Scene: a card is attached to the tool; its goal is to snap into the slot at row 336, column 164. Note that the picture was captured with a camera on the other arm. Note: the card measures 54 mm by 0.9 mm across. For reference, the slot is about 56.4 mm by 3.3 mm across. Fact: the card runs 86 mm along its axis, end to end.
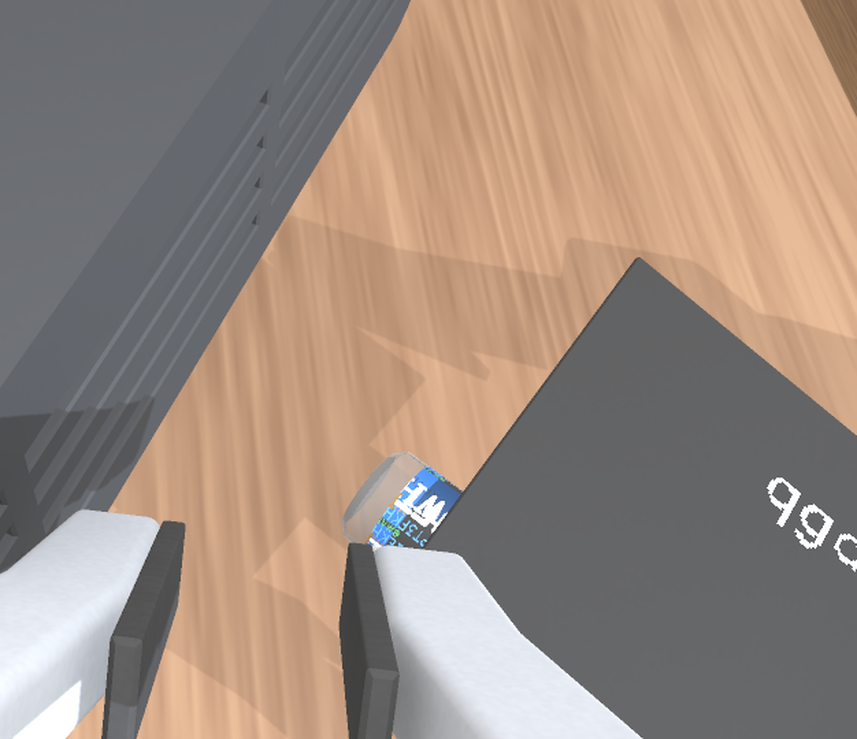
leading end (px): (535, 393)
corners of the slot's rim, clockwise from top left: (263, 173), (261, 189), (47, 530), (44, 519)
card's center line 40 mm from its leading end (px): (799, 617)
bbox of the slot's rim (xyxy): [44, 173, 263, 530]
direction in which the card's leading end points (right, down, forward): [-0.75, -0.65, 0.09]
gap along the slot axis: 0.0435 m
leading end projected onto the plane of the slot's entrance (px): (214, 259)
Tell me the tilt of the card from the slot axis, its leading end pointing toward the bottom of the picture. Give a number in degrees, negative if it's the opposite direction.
-18
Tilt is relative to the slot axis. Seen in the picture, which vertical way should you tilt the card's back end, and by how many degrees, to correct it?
Up, 18°
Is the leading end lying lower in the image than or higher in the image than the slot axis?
higher
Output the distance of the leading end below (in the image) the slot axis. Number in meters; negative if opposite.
-0.0114
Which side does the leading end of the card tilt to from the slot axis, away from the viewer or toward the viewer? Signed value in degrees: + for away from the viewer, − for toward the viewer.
-7
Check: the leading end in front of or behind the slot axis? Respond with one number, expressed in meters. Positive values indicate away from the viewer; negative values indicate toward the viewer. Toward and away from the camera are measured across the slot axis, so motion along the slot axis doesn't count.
+0.0077
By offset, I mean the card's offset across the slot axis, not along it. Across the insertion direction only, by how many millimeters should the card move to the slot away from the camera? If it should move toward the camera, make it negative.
-7.7 mm
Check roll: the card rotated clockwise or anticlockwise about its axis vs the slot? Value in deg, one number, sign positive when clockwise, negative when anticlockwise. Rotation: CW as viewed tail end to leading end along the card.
0
